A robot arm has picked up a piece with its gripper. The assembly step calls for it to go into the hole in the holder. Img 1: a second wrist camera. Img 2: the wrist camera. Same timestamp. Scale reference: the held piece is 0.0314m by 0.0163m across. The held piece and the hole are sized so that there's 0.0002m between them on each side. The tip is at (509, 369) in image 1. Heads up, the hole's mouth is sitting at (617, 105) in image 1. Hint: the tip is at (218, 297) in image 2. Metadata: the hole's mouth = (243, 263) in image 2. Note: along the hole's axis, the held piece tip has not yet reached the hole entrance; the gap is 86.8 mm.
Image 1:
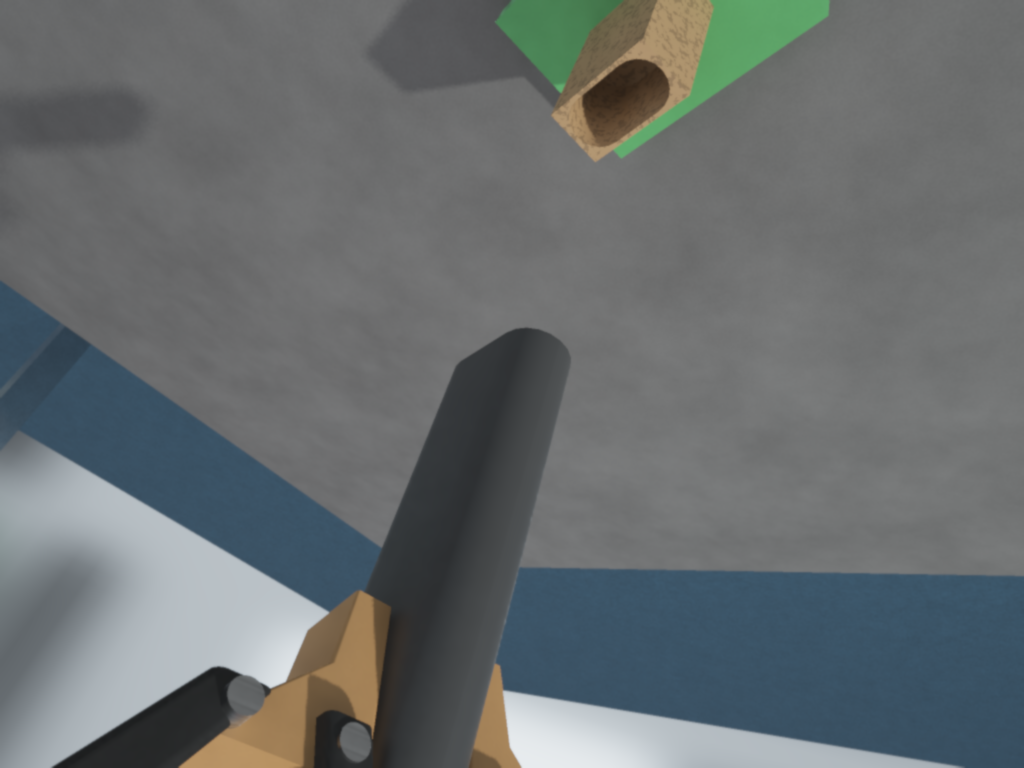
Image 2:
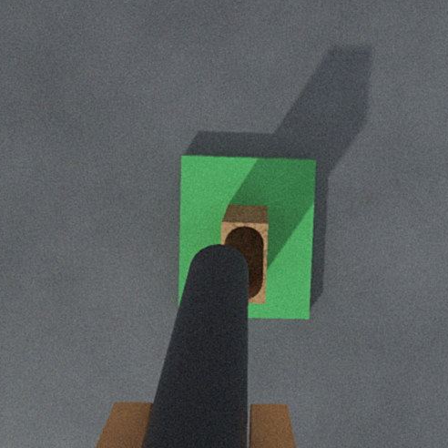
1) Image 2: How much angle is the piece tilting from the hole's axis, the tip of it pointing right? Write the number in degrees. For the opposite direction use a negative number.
-1
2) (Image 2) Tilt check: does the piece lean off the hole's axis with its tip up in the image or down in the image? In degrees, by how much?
up, 6 degrees
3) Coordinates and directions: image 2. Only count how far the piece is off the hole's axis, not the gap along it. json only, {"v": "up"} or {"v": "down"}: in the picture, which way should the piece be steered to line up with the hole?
{"v": "down"}
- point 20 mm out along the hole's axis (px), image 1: (601, 148)
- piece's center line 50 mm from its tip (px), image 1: (441, 575)
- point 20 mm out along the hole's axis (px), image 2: (242, 275)
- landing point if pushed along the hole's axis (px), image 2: (232, 235)
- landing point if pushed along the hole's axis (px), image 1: (597, 140)
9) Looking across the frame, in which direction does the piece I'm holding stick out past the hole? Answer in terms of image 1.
To the left.
